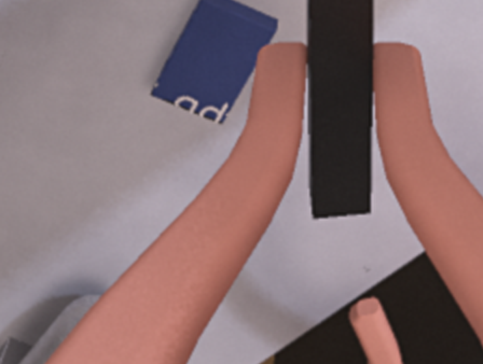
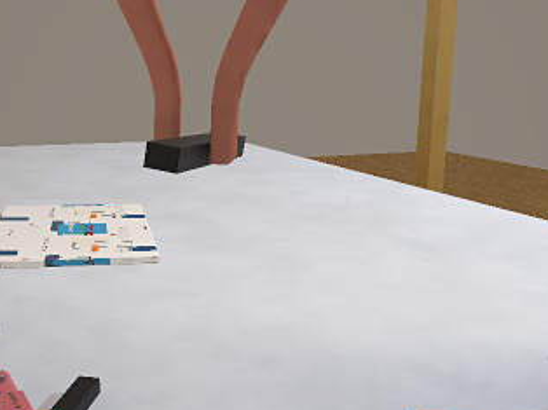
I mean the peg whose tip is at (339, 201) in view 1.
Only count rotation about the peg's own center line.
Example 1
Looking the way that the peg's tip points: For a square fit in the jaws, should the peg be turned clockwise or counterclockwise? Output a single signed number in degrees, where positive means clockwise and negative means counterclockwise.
6.9
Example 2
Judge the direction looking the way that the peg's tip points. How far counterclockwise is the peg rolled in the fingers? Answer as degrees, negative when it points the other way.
6.9
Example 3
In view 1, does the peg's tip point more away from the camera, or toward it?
away
